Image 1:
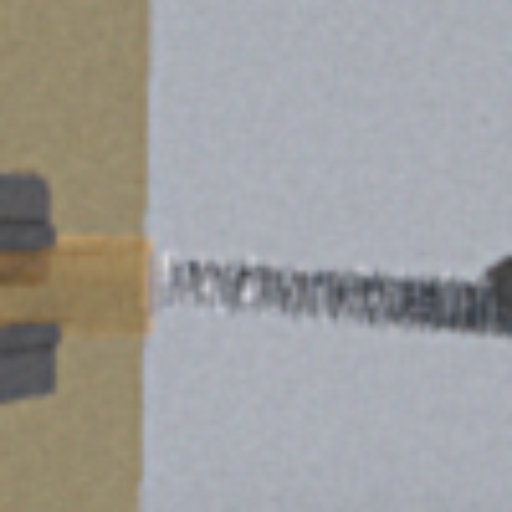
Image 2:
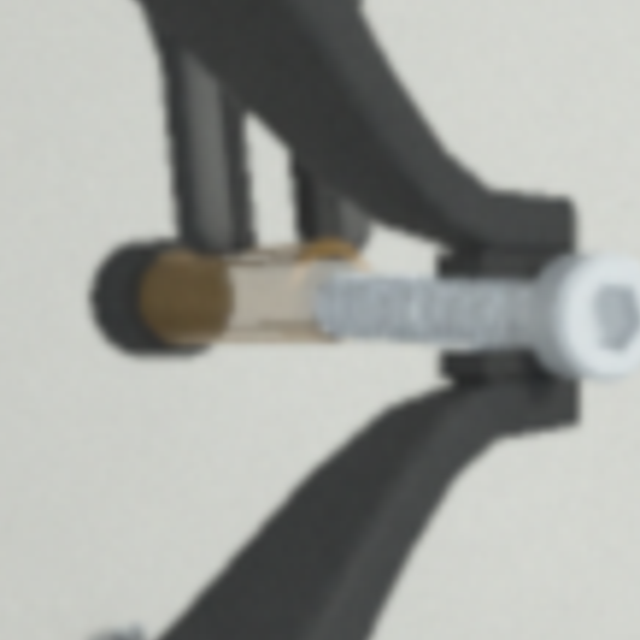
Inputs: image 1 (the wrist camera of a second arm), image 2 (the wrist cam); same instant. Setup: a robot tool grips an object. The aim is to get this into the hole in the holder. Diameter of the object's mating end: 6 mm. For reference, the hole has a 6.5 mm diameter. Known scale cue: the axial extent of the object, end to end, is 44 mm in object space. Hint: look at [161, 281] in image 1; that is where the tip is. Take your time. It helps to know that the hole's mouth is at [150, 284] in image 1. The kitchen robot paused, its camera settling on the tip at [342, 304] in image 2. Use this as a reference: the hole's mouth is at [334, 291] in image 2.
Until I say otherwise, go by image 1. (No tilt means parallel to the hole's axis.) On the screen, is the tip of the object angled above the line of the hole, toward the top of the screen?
Yes
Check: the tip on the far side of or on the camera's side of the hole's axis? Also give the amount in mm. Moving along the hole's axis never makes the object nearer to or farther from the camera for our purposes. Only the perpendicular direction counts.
far side, 1 mm
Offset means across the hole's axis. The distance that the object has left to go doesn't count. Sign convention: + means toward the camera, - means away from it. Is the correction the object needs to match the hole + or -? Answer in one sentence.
The correction is +.
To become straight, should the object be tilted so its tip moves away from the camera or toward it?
It should be tilted so its tip moves away from the camera.
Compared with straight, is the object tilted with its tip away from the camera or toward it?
It's tilted with its tip toward the camera.
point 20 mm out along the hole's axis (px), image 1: [372, 282]
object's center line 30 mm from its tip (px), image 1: [492, 308]
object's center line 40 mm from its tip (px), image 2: [584, 316]
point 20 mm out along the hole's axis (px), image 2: [462, 285]
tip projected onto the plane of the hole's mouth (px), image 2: [337, 305]
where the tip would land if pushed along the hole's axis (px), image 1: [152, 281]
